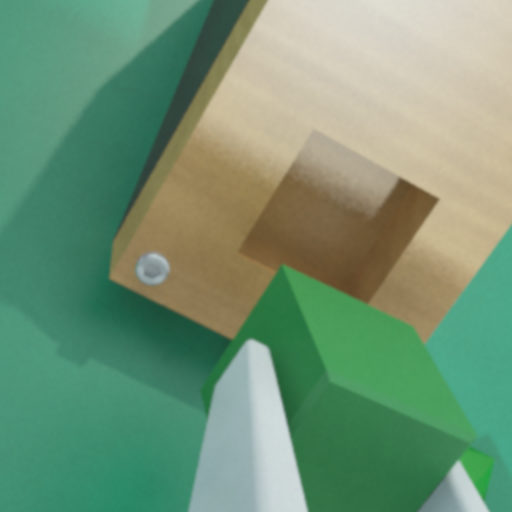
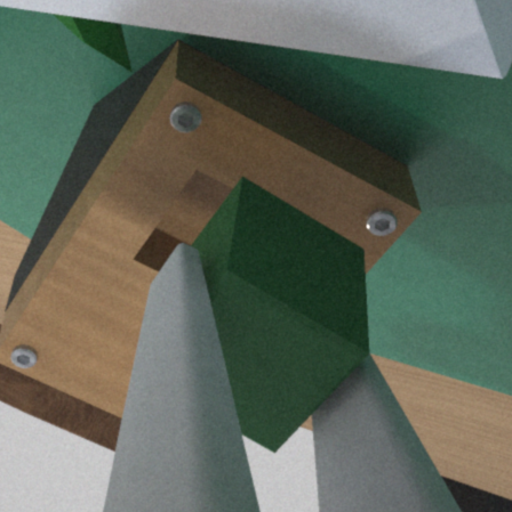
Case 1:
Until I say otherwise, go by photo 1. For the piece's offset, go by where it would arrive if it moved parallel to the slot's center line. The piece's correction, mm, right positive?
11.1 mm
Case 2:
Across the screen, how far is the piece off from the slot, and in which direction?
11.1 mm to the left
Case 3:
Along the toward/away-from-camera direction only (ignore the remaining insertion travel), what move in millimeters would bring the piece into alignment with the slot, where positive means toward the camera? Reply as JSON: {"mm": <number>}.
{"mm": 9.7}
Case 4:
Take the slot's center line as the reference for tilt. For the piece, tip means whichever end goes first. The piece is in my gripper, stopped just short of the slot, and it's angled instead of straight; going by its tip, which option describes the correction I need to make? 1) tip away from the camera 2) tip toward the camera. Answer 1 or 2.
1
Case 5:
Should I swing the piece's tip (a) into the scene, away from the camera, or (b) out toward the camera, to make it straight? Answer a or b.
a
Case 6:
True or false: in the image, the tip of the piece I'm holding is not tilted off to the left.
False
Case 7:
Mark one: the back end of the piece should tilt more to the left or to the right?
left
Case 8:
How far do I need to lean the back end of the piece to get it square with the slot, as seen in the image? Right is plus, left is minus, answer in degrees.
-4°
